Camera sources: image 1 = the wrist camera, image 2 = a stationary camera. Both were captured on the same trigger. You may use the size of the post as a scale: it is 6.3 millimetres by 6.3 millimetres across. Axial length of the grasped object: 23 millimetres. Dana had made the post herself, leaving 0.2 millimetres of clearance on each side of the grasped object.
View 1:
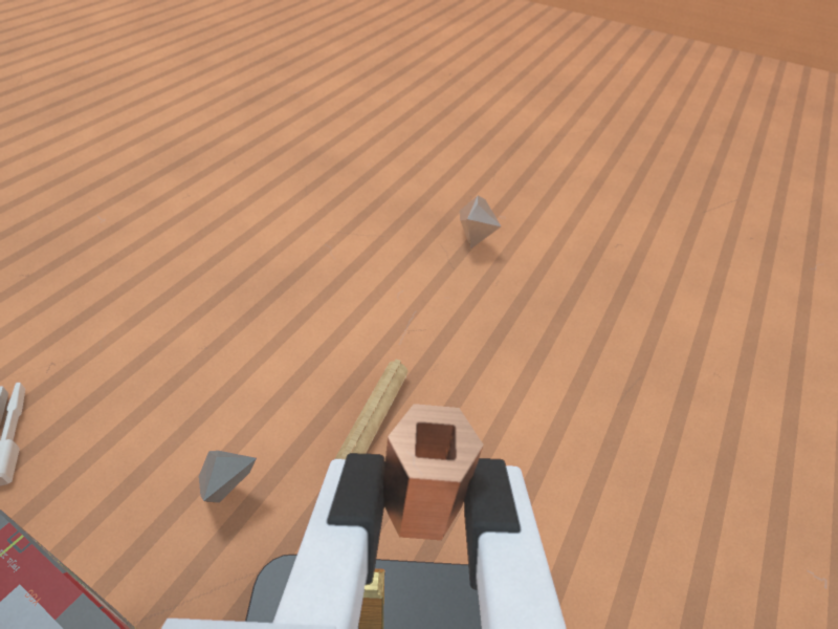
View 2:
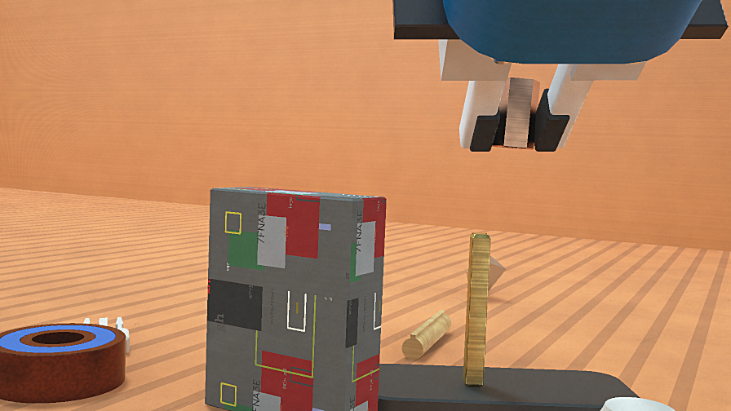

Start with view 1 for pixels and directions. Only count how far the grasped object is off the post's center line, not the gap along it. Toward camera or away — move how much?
4.8 mm toward the camera.

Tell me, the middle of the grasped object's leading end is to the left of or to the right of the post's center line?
Right

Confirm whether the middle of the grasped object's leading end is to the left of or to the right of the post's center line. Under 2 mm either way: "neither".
Right

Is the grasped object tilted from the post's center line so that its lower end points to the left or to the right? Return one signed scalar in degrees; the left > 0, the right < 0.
2.6

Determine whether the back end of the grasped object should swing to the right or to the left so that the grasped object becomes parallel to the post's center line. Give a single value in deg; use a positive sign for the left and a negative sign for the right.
2.6
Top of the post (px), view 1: (369, 580)
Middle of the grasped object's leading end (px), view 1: (421, 504)
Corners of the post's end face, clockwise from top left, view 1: (359, 568), (382, 569), (380, 593), (357, 592)
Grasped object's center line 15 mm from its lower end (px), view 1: (430, 466)
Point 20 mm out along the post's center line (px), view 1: (368, 547)
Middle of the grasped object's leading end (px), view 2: (511, 147)
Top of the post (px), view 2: (480, 233)
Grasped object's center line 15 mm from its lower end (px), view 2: (515, 104)
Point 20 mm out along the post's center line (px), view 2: (483, 175)
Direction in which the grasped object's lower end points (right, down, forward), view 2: [-0.08, 0.99, 0.07]
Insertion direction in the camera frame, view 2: [-0.04, 1.00, 0.07]
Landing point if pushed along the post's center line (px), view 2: (506, 233)
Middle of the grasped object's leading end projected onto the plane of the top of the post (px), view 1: (414, 560)

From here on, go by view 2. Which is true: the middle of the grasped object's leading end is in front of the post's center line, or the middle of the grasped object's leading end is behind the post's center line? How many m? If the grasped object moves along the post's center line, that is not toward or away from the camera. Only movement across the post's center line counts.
0.0068 m behind
